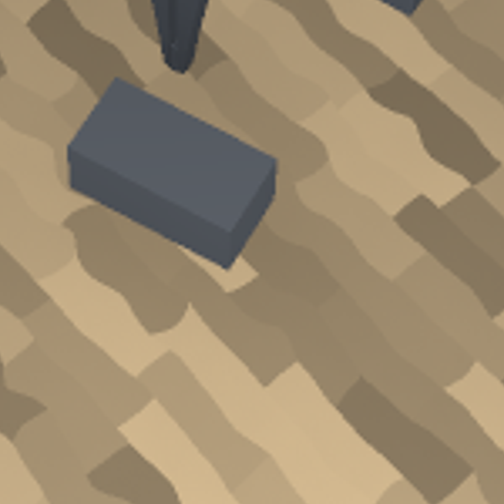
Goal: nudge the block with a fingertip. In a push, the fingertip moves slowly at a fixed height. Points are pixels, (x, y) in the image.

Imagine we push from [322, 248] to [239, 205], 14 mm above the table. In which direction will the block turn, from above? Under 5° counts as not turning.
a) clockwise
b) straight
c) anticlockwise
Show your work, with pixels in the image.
In the image, it goes mostly left.
The center of mass is at [172, 173].
The push's line passes through the center of mass.
Pushing left, through the center of mass, slides it with almost no turn.
Answer: b
